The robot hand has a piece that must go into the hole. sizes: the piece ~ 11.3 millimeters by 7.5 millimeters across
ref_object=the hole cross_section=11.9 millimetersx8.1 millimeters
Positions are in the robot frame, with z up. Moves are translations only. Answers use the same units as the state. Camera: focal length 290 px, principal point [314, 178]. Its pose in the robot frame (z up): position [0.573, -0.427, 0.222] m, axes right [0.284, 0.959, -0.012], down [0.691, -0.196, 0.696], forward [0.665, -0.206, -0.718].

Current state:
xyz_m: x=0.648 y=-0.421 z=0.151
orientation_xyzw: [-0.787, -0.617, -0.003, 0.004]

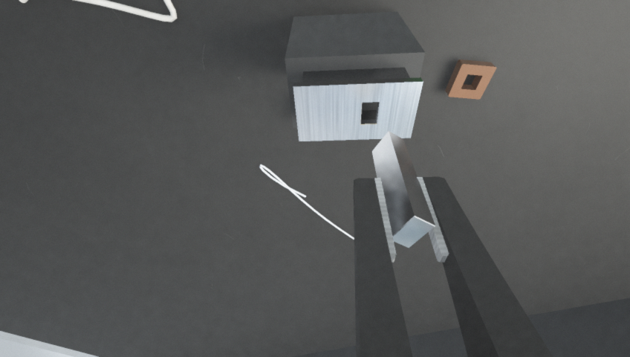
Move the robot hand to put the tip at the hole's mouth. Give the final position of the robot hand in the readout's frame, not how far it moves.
x=0.648 y=-0.425 z=0.125
